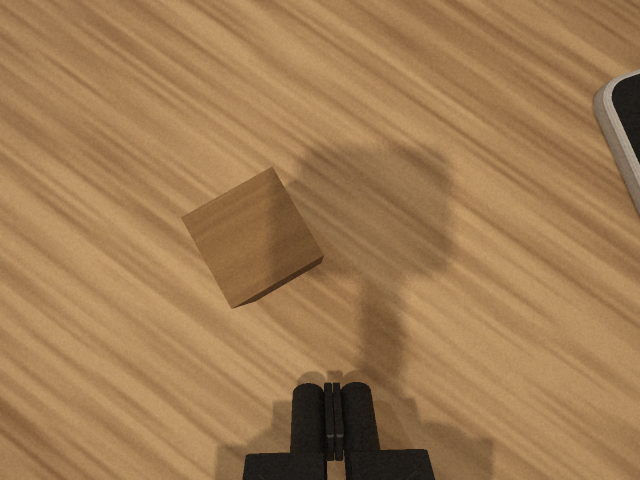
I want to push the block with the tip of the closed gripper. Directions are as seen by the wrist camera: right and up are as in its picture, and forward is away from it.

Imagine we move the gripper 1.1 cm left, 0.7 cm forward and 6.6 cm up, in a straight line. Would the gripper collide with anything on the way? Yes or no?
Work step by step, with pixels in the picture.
Path of the gripper's tip: (331, 394) to (299, 200)
Height above the table: 0.7 cm to 0.7 cm
After 3.4 cm, a finger hits the block at (282, 282).
Answer: Yes
